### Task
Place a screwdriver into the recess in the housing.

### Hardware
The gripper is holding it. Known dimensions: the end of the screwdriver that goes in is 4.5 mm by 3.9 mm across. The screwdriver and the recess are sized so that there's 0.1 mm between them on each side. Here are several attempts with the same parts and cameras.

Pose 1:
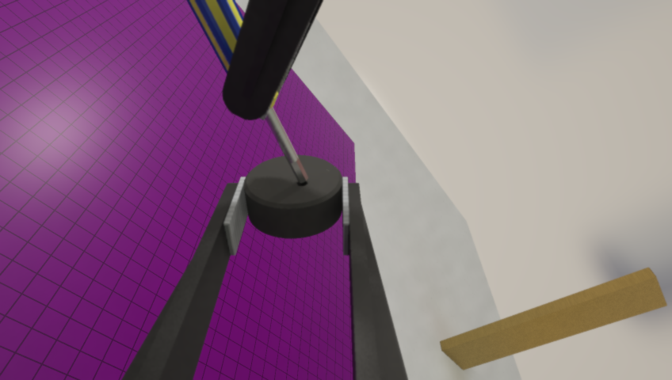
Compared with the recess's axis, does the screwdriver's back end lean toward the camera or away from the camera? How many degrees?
3° away
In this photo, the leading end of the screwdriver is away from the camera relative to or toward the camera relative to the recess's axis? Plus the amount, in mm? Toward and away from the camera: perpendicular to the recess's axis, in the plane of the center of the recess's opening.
0.8 mm away
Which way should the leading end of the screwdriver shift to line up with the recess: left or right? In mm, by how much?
0.7 mm left
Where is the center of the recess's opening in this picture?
(302, 183)

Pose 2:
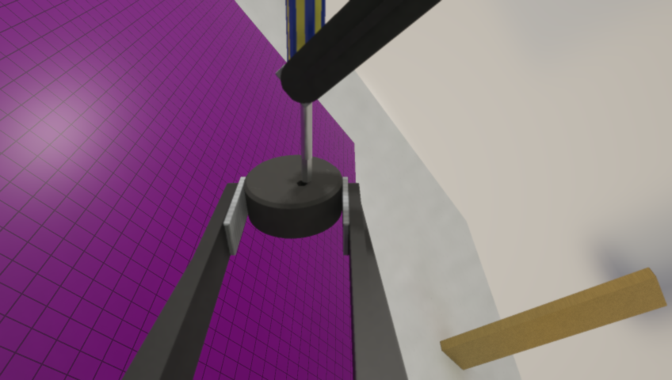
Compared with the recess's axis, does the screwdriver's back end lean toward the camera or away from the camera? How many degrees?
8° away
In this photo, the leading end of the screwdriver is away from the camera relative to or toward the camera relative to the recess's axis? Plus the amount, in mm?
0.9 mm away
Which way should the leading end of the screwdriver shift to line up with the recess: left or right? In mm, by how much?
1.9 mm left
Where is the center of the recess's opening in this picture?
(302, 183)
